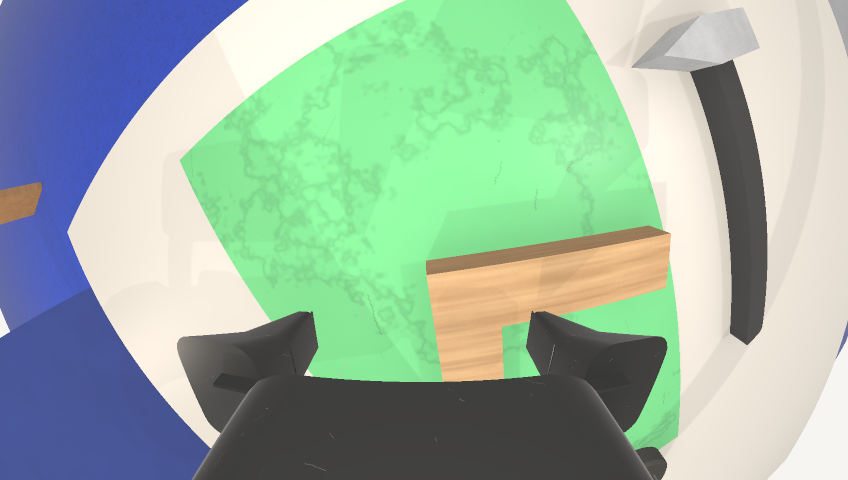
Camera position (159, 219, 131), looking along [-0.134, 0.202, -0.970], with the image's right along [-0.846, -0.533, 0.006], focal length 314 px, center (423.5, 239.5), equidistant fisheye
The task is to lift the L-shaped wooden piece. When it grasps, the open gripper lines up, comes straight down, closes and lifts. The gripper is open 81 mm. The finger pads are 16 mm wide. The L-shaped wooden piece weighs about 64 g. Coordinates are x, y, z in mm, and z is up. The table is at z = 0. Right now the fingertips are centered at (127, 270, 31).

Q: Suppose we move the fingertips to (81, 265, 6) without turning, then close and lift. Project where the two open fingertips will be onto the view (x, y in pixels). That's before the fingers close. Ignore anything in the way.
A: (423, 341) and (582, 332)

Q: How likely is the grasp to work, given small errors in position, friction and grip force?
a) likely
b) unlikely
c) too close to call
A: a

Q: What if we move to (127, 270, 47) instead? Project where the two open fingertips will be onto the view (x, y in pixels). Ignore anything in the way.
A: (302, 352) and (542, 352)

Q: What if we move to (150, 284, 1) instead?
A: (282, 293) and (451, 297)
